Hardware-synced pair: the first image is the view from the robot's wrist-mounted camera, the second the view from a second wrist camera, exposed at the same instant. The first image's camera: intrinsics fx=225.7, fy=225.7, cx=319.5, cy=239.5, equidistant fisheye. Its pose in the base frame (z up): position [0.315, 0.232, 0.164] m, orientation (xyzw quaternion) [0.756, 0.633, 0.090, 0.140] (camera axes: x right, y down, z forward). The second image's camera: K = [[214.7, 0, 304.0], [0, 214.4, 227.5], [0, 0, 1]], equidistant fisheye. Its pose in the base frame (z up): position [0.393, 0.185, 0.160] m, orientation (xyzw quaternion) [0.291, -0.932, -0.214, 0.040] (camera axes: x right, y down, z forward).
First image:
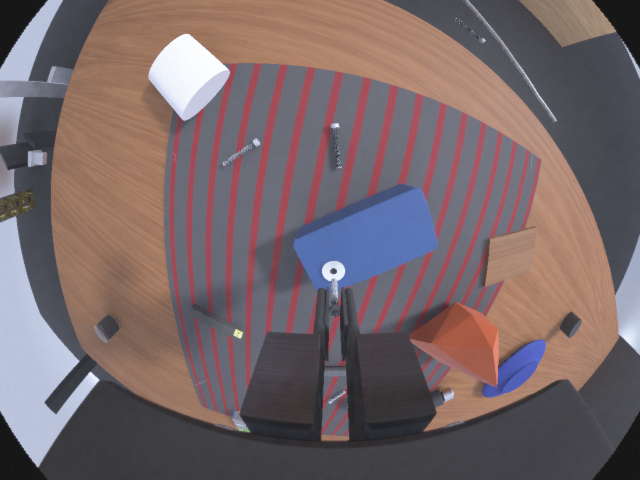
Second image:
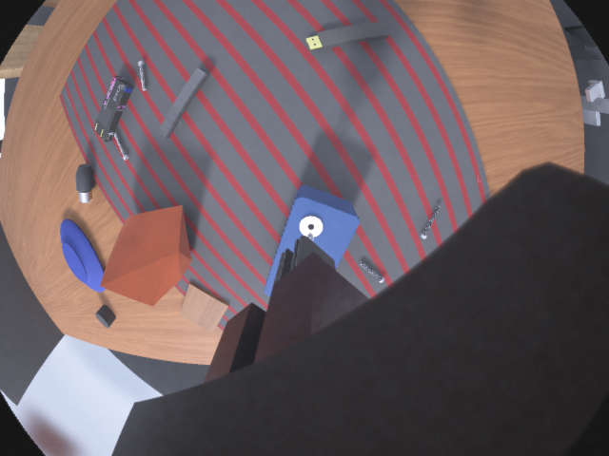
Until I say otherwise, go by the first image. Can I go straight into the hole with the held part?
Yes. It's lined up and straight, so slide it straight in.
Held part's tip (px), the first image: [334, 280]
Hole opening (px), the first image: [333, 271]
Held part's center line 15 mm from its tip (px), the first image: [334, 297]
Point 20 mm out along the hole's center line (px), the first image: [334, 291]
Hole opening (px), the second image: [311, 226]
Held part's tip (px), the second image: [310, 235]
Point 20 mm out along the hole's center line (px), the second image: [310, 246]
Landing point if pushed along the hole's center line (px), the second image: [310, 227]
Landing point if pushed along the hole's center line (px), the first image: [333, 271]
